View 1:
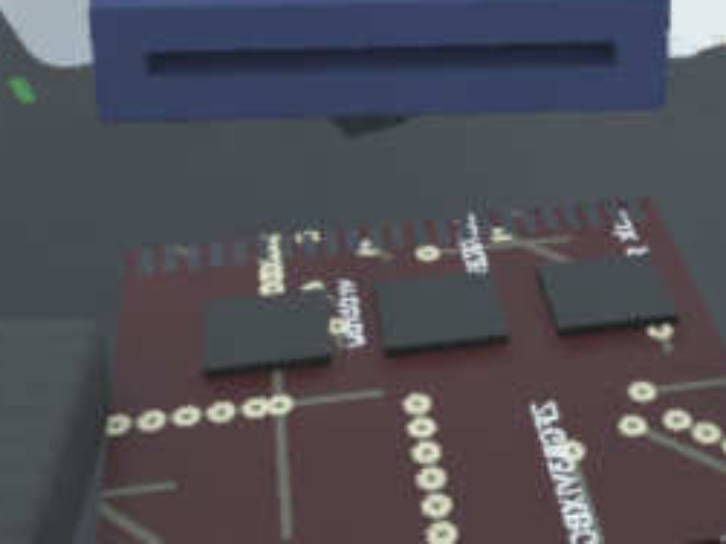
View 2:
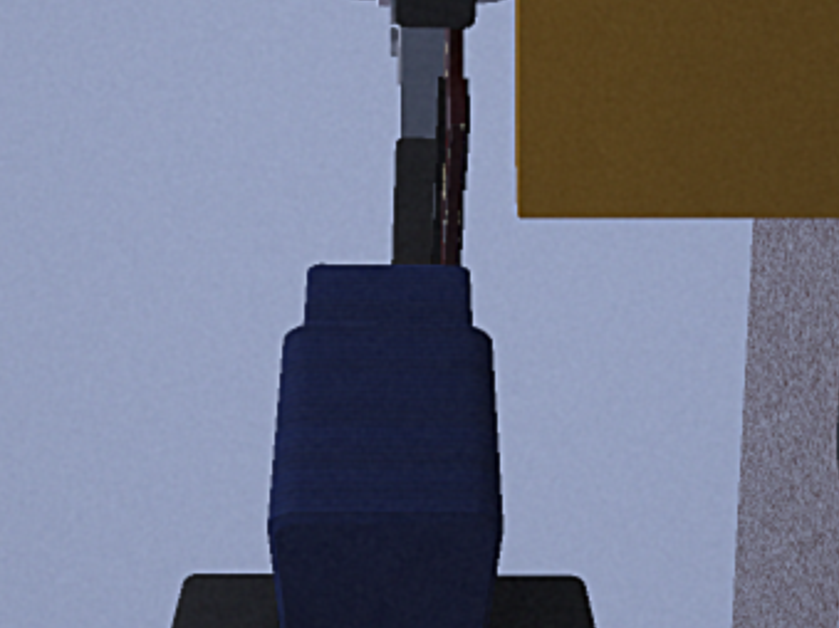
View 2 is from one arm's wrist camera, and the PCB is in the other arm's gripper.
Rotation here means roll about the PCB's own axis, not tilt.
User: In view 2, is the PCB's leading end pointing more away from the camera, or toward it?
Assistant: Toward

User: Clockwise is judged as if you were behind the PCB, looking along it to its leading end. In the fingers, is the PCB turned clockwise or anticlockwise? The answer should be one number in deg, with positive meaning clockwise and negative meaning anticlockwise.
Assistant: 0.1
